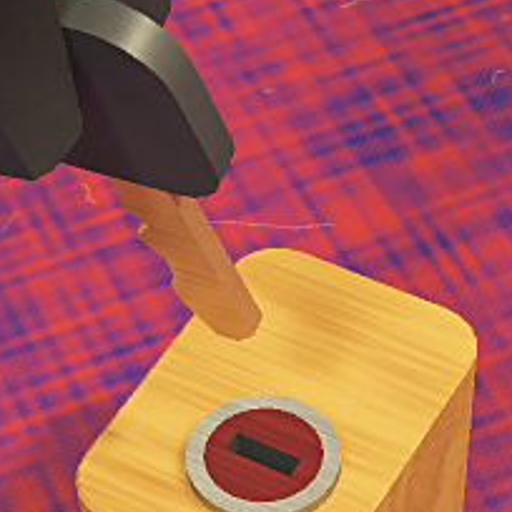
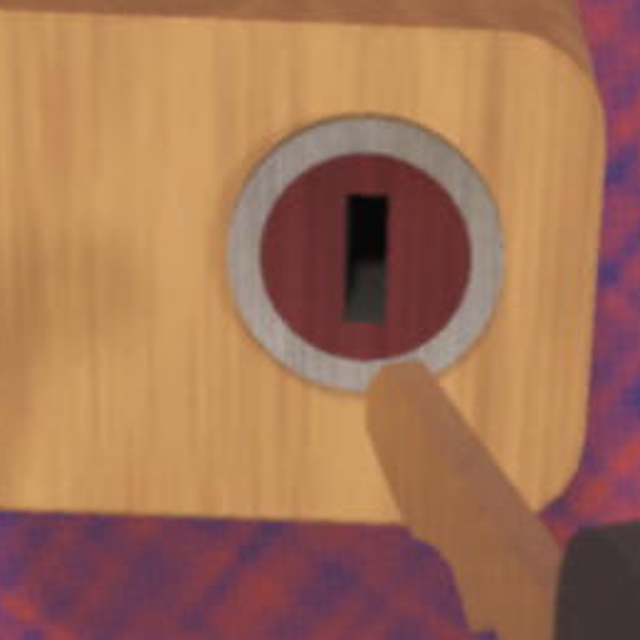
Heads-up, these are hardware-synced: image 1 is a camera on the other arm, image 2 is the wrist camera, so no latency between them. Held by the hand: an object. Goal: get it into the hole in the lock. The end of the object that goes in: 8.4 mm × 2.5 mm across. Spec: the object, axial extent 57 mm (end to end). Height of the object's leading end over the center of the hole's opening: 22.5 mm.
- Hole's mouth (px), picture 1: (263, 454)
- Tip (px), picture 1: (233, 328)
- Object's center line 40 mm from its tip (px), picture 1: (103, 119)
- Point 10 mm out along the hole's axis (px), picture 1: (260, 399)
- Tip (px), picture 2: (384, 404)
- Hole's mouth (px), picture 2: (365, 259)
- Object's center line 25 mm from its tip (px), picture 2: (529, 615)
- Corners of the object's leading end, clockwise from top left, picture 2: (365, 388), (404, 382), (404, 420), (365, 426)
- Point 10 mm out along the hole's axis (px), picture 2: (362, 305)
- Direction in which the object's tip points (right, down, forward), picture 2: [-0.32, -0.56, 0.77]
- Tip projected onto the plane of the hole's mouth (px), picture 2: (390, 288)
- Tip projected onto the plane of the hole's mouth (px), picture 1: (242, 458)

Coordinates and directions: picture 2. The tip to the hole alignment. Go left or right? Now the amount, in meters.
Left, 0.0018 m

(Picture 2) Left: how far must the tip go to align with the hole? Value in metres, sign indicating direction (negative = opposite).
+0.0018

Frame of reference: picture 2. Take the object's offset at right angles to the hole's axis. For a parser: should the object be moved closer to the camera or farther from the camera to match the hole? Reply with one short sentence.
It should be moved closer to the camera.

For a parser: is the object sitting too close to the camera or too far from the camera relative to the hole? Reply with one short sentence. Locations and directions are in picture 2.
It is too far from the camera.

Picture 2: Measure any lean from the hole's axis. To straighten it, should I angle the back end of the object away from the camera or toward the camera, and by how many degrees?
Toward the camera, 6 degrees

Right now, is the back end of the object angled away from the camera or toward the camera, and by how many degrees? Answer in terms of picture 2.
Away from the camera, 6 degrees

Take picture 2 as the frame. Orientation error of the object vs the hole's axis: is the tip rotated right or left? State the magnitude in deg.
Left, 19 deg

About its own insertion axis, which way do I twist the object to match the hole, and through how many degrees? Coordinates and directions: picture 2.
Clockwise, through 2 degrees.

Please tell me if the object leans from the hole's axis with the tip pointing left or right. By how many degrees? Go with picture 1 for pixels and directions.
Right, 15 deg
